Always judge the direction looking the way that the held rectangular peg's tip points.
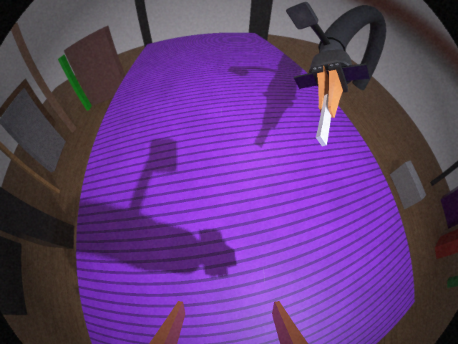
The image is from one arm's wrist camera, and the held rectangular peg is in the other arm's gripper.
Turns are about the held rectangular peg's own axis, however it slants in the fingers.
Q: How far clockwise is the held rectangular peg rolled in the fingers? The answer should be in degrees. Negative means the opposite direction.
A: 17
